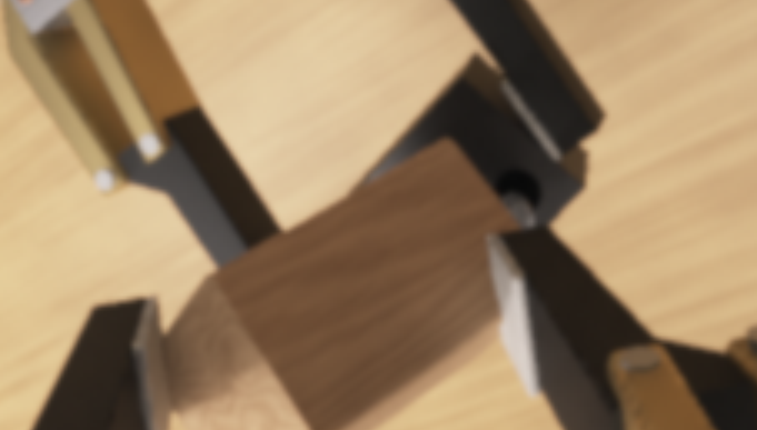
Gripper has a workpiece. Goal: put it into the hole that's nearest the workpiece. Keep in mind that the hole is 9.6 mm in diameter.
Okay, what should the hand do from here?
Tilt the workpiece's tail end 26 degrees to the right and 13 degrees nearer to the camera, pivoting on its tip. Shift the workpiece 0.8 mm to the left and 2.2 mm nearer to the camera. Then slide it straight in.
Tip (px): (516, 212)
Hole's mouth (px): (518, 192)
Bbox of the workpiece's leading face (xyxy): [500, 193, 533, 231]
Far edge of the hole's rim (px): (512, 214)
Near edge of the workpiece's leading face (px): (519, 195)
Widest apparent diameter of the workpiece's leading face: 41 px
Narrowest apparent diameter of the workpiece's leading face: 29 px
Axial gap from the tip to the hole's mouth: 5.0 mm
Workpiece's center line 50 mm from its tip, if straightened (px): (484, 337)
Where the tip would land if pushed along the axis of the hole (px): (519, 203)
